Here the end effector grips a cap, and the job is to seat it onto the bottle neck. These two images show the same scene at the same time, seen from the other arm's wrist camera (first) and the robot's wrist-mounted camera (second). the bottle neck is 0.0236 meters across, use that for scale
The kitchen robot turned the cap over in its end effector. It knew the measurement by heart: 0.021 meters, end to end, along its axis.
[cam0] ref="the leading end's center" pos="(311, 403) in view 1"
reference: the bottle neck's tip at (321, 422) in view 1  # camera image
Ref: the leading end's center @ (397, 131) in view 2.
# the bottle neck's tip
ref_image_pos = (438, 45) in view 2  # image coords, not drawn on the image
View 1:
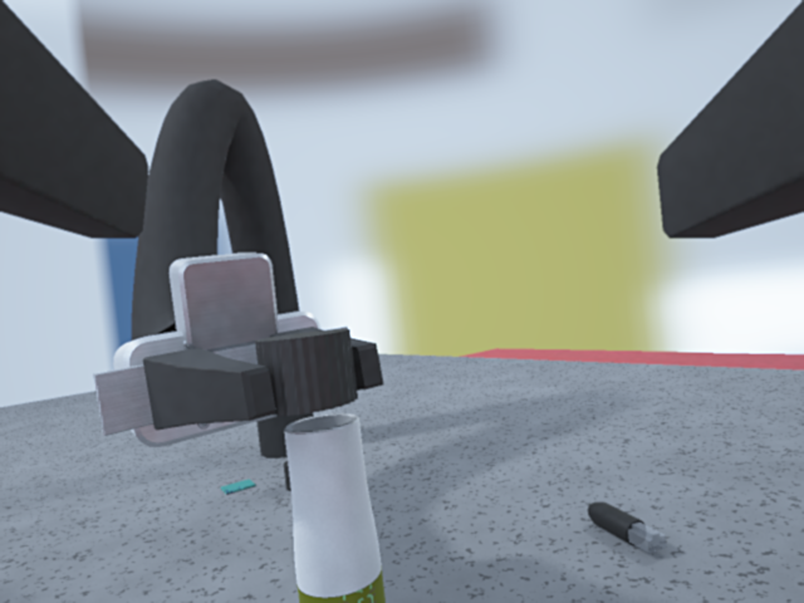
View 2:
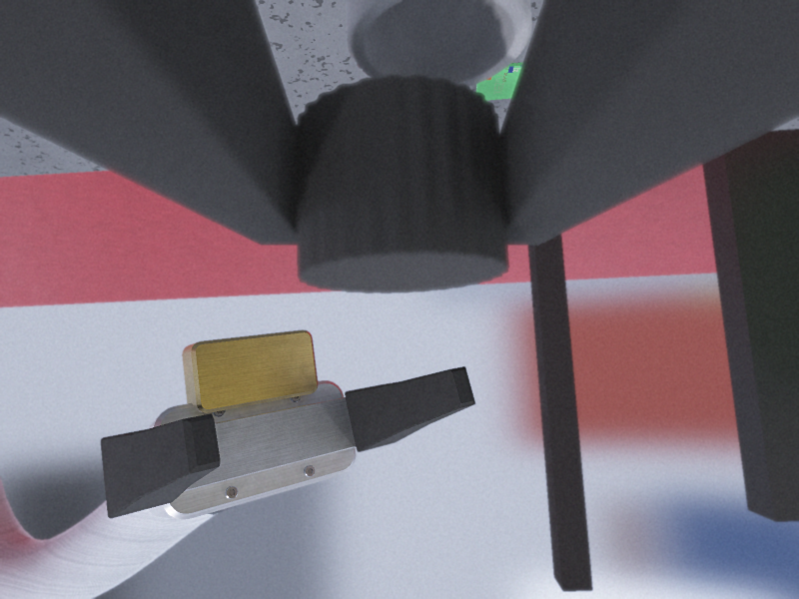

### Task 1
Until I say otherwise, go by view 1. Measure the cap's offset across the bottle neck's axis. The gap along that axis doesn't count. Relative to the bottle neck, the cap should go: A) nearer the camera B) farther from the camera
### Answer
B
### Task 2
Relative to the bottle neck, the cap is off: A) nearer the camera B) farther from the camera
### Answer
A
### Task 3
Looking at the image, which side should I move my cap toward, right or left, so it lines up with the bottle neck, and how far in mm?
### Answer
Right, 2.5 mm
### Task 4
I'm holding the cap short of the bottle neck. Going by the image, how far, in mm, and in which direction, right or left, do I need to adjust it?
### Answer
2.5 mm, right
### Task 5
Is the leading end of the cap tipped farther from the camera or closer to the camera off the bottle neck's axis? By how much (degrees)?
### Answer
0°
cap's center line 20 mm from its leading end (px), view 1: (303, 337)
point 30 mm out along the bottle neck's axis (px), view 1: (310, 328)
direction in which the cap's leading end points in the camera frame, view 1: [0.12, 0.99, 0.00]
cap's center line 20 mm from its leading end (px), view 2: (403, 269)
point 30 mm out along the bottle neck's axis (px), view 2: (451, 272)
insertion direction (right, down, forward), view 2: [-0.04, -0.99, 0.14]
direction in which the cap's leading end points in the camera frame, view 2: [-0.04, -0.99, 0.14]
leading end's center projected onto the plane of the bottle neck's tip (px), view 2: (395, 79)
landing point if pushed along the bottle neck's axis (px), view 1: (314, 430)
